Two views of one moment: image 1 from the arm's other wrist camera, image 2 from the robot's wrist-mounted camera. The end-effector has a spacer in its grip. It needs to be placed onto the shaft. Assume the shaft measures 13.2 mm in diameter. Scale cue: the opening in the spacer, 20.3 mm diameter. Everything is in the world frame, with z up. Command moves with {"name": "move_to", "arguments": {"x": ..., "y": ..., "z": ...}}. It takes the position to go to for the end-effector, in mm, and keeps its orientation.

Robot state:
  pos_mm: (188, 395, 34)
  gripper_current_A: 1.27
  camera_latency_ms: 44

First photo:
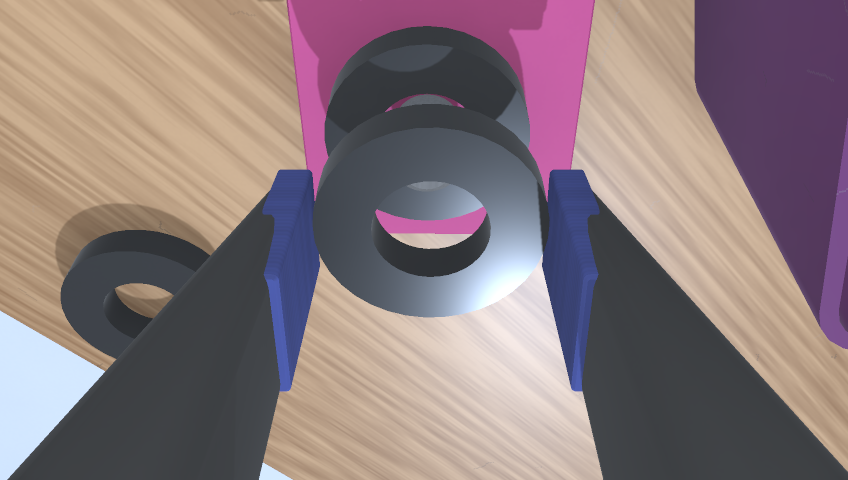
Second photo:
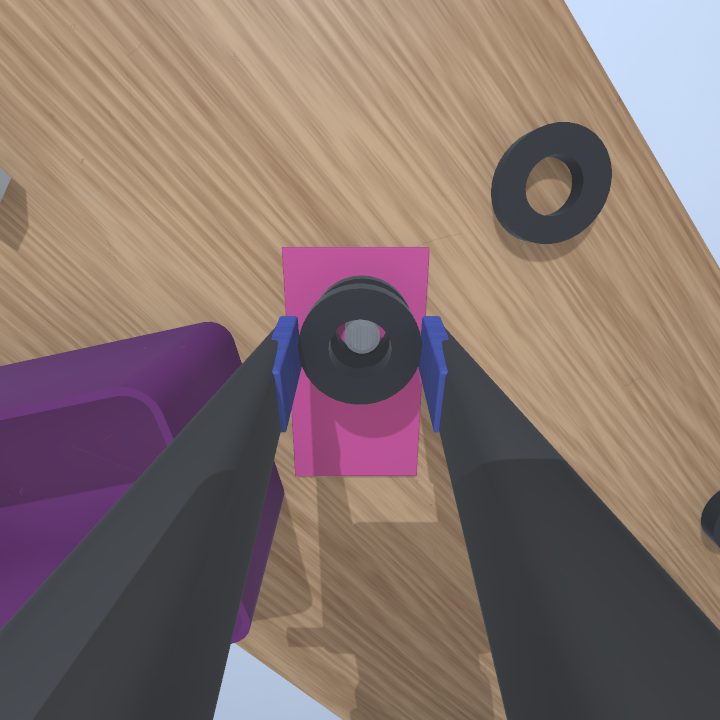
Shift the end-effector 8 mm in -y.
{"name": "move_to", "arguments": {"x": 188, "y": 387, "z": 34}}
